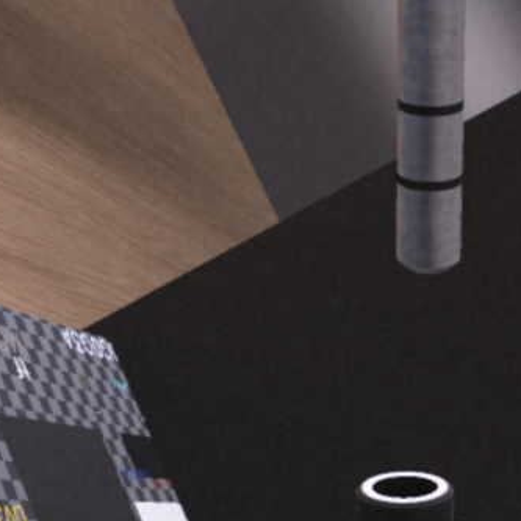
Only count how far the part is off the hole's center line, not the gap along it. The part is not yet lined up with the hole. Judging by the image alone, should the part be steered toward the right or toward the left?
Toward the left
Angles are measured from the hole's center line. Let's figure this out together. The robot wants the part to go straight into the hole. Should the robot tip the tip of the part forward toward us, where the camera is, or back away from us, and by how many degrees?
Forward toward us, 13 degrees.
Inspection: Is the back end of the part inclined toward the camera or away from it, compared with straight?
The back end is inclined 13° toward the camera.
